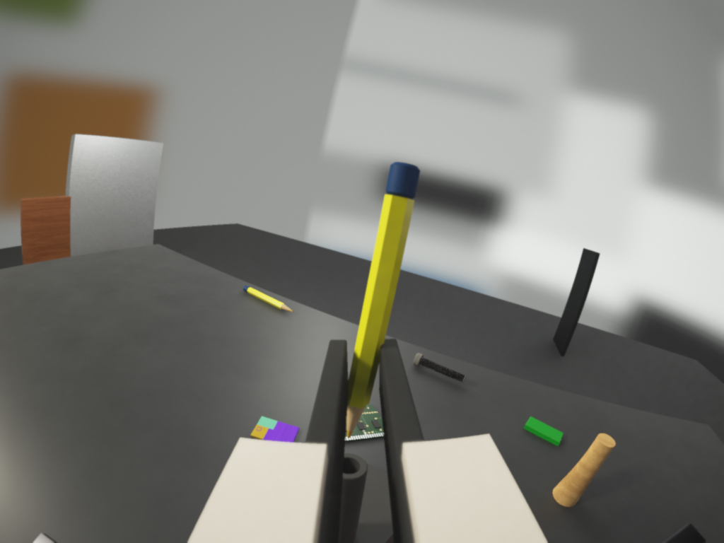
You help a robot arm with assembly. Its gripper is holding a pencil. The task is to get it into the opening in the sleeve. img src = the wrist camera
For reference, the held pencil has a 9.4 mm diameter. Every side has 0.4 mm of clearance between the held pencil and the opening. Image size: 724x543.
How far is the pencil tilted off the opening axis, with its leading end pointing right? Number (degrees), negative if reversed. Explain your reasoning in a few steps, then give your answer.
Leading end at (348, 437)
50 mm back along its center line: (372, 328)
If it were straight, that would be at (359, 324)
The difference has a component of 13.2 px right
At about 2.97 px/mm, that's 13.2 / 2.97 = 4.4 mm
Its tail end leans asin(4.4 / 50) = 5° that way, so its leading end points left
=> -5
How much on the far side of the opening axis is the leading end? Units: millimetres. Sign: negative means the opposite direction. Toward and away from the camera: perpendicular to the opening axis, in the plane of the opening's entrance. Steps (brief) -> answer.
Leading end at (348, 437), opening at (348, 465)
Gap along the axis ≈ 15.0 mm
Pushed straight in, it lands at (345, 462)
Its miss has a component of 2.5 px away from the camera
Scale that way ≈ 1.58 px/mm
Offset = 2.5 / 1.58 = 1.6 mm
=> 1.6
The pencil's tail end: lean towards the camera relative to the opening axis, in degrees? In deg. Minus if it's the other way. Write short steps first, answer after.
Leading end at (348, 437)
50 mm back along its center line: (372, 328)
If it were straight, that would be at (359, 324)
The difference has a component of 1.6 px towards the camera
At about 1.03 px/mm, that's 1.6 / 1.03 = 1.6 mm
Its tail end leans asin(1.6 / 50) = 2° that way, so its leading end points away from the camera
=> 2
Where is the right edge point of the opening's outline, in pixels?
(360, 466)
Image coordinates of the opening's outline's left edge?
(336, 464)
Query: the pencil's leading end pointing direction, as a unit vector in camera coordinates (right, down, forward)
[-0.18, 0.96, 0.21]
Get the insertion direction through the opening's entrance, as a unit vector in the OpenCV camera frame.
[-0.10, 0.98, 0.18]
